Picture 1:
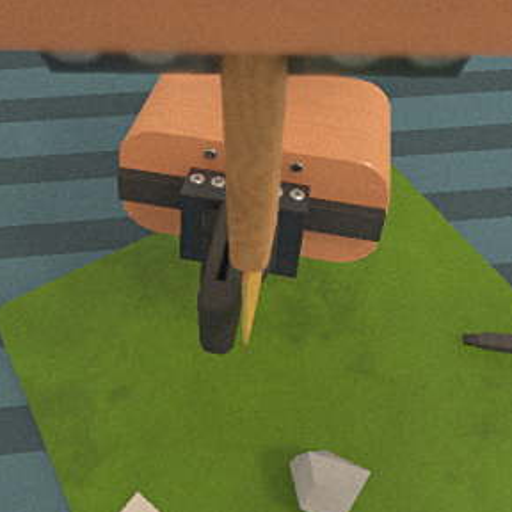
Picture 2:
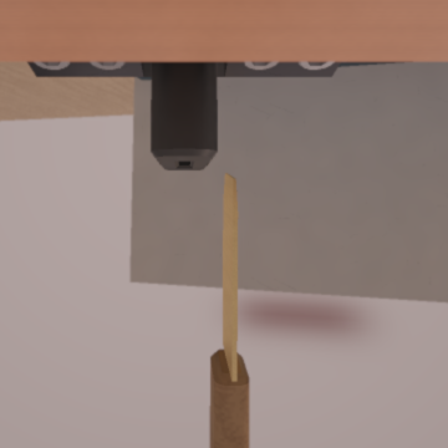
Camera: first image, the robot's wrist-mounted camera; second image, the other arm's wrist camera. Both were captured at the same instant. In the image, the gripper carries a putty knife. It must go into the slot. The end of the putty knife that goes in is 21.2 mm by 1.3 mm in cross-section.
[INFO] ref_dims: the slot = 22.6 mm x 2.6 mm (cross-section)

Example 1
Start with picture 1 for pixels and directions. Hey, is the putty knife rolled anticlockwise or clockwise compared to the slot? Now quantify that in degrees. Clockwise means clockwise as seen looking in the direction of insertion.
1.4° clockwise
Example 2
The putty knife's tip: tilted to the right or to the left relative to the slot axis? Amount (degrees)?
1.4° right
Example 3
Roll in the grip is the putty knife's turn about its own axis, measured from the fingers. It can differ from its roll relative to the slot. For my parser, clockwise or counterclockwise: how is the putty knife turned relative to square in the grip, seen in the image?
clockwise
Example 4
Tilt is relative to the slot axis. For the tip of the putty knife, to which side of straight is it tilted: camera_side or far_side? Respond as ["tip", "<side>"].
["tip", "far_side"]
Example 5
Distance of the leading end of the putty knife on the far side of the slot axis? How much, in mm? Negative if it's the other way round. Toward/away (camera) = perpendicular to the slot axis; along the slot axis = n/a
-24
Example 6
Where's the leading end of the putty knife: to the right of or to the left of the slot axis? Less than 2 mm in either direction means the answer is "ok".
right
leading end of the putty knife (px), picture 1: (252, 315)
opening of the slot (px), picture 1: (227, 249)
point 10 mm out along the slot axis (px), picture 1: (228, 231)
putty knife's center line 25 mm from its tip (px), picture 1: (253, 281)
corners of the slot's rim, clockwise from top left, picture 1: (230, 220), (238, 222), (224, 280), (216, 278)
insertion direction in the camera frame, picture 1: [-0.04, 0.65, 0.76]
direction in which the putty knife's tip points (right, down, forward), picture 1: [-0.01, 0.56, 0.83]
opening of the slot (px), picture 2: (184, 165)
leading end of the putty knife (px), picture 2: (230, 175)
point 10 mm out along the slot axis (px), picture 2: (184, 211)
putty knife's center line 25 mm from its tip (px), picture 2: (229, 270)
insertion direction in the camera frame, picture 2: [0.00, -0.99, 0.13]
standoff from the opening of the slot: 1 mm
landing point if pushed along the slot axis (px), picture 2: (230, 170)
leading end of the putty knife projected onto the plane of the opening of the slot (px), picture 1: (252, 317)
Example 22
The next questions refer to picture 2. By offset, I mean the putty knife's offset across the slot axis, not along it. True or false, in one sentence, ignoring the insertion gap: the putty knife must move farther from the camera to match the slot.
False, it must not move farther from the camera.
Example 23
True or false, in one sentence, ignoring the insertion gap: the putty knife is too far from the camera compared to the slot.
True, it is too far from the camera.
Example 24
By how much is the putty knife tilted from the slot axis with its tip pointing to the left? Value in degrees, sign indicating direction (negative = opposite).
-0.7
